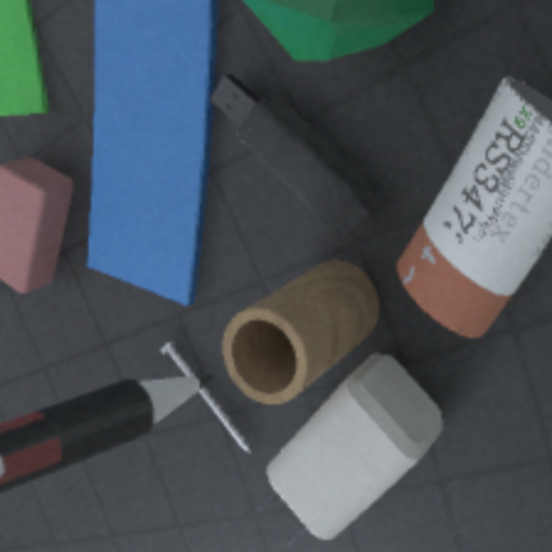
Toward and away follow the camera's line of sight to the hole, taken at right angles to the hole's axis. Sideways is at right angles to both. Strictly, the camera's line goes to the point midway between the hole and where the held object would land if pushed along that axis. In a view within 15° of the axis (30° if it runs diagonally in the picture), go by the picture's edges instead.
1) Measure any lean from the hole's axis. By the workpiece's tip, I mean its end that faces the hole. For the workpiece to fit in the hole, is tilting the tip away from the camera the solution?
Yes

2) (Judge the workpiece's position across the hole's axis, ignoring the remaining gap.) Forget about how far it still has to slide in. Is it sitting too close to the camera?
Yes

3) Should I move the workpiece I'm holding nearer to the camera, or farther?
I should move it farther.

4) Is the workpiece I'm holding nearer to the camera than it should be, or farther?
It's nearer than it should be.

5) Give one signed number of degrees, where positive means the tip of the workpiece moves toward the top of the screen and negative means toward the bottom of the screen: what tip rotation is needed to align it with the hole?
8

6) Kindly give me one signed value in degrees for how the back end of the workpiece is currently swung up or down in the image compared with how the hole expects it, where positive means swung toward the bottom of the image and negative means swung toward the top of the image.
-8°

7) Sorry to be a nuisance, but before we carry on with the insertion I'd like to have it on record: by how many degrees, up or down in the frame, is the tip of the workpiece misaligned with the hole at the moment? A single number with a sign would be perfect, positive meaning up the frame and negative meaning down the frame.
-8°

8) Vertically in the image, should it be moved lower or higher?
Lower

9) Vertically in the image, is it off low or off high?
High

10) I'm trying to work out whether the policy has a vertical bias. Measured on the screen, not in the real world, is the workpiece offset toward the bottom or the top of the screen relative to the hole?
Top
